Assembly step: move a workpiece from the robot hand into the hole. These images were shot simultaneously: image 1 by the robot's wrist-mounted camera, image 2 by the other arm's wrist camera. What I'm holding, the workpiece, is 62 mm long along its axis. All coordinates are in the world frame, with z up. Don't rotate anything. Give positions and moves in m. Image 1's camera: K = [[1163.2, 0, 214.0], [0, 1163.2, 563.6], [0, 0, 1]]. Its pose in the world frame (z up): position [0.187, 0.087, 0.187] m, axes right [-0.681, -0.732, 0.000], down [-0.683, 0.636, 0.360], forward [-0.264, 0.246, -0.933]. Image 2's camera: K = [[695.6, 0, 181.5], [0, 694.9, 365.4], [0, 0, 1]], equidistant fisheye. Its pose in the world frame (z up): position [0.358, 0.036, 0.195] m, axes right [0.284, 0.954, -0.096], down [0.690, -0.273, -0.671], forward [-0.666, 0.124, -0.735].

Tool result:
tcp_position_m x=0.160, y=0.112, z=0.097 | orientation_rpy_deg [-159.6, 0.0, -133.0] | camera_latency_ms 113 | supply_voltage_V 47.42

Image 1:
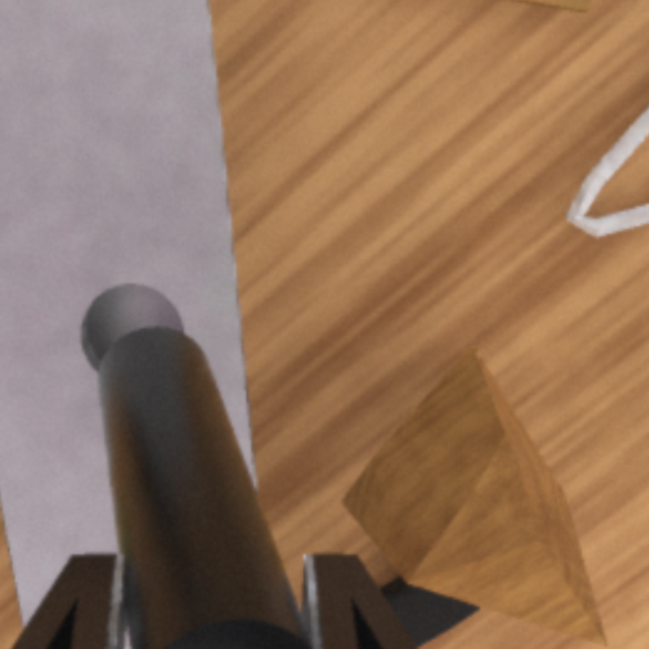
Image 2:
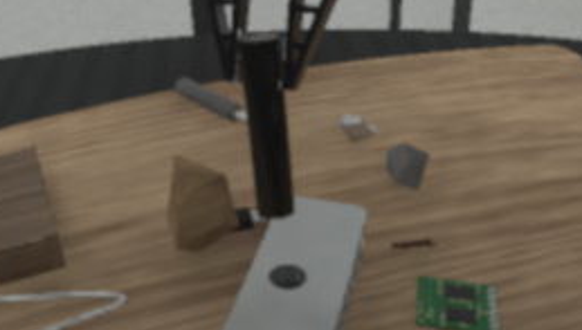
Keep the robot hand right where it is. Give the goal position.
x=0.160, y=0.112, z=0.097
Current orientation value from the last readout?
[-159.6, 0.0, -133.0]
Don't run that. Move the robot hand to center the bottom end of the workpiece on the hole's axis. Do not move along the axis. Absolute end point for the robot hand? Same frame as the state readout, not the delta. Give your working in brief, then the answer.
Now at x=0.160, y=0.112, z=0.097
Move by x=0.003, y=0.003, z=0.000
x: 0.160 + 0.003 = 0.163
y: 0.112 + 0.003 = 0.115
z: 0.097 + 0.000 = 0.097
Answer: x=0.163, y=0.115, z=0.097
